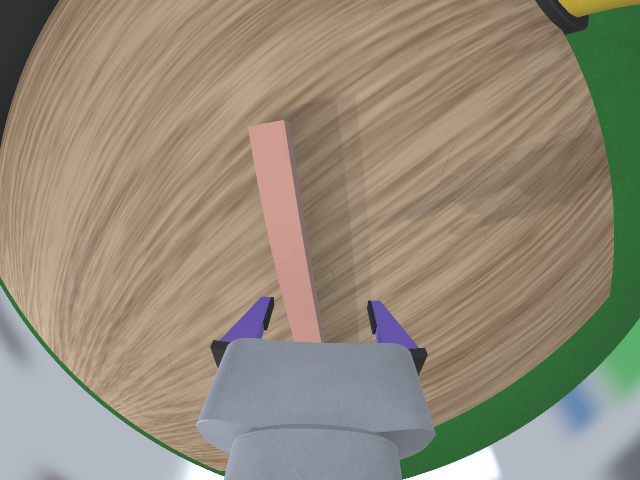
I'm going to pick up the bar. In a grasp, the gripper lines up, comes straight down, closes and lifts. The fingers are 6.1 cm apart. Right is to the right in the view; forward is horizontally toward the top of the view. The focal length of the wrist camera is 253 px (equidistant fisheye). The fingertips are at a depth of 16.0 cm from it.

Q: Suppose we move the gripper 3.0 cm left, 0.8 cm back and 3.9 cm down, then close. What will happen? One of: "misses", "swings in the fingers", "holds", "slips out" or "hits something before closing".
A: holds

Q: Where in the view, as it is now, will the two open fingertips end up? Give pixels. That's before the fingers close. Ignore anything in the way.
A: (248, 279) and (322, 282)

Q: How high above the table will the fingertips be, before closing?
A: 1.4 cm

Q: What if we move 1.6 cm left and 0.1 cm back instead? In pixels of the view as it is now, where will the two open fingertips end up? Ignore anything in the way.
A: (250, 300) and (342, 305)

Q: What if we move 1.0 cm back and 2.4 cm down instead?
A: (280, 292) and (361, 295)

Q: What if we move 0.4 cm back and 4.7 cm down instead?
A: (284, 271) and (359, 273)
